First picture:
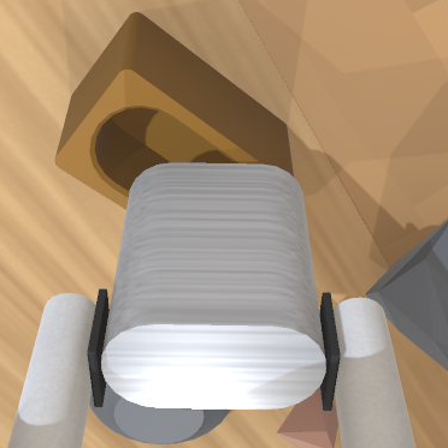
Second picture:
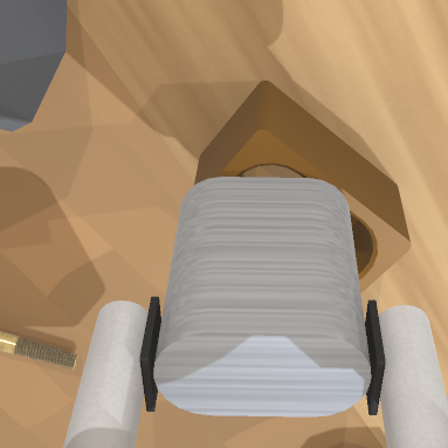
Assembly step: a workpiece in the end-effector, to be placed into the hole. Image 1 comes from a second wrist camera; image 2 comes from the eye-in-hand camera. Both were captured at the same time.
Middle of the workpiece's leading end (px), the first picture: [216, 203]
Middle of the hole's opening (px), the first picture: [177, 177]
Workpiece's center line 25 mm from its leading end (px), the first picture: [215, 271]
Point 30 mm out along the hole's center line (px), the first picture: [172, 262]
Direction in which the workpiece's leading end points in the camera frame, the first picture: [0.01, -0.68, 0.74]
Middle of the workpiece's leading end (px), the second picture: [264, 216]
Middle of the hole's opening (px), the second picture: [301, 230]
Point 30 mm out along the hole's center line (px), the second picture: [302, 306]
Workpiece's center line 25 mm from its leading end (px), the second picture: [263, 282]
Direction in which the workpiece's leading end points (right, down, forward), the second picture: [0.01, -0.68, 0.74]
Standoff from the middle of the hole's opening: 2.7 mm
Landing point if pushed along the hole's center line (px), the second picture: [265, 210]
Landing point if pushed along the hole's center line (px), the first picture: [216, 196]
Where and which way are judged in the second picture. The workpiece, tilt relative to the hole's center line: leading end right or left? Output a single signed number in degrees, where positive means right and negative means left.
-1
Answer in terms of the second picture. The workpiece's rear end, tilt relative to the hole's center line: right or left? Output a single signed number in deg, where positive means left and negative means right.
-1
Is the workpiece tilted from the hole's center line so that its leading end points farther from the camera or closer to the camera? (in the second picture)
Closer
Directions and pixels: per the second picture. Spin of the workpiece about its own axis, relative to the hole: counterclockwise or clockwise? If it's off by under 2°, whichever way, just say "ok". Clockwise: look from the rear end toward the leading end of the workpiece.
Counterclockwise
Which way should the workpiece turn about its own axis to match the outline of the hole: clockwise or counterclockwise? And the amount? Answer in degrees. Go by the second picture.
38° clockwise
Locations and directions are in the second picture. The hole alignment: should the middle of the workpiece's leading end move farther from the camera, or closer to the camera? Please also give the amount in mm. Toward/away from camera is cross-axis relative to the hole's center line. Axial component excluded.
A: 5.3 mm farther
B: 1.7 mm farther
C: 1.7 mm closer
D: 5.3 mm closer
A
